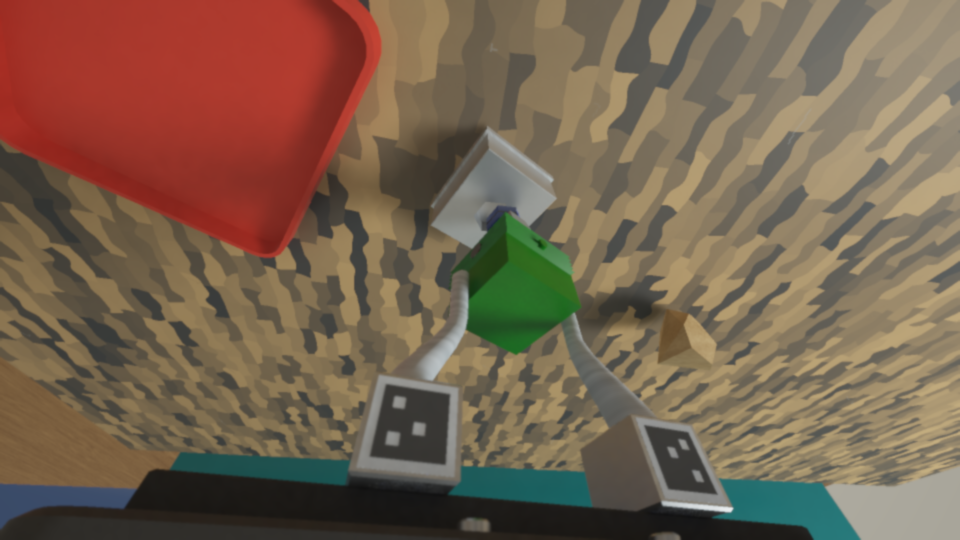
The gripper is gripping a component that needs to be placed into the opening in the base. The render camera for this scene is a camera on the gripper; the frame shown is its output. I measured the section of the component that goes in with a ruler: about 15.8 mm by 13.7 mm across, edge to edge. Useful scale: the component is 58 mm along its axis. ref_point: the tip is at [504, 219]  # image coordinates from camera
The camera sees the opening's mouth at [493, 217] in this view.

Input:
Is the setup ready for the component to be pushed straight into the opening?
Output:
Not yet. Swing the component's back end 3° farther from the camera, pivoting on its tip. Shift the component 5.0 mm left and 3.1 mm farther from the camera. Then slide it straight in.

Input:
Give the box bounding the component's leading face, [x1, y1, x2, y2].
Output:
[488, 205, 520, 232]

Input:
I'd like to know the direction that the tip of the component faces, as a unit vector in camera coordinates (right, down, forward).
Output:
[0.01, -0.63, 0.78]

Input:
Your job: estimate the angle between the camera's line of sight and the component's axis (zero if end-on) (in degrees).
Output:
30°

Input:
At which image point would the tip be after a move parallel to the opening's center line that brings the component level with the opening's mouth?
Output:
[503, 210]

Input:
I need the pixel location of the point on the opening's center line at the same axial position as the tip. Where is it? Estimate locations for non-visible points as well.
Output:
[493, 226]
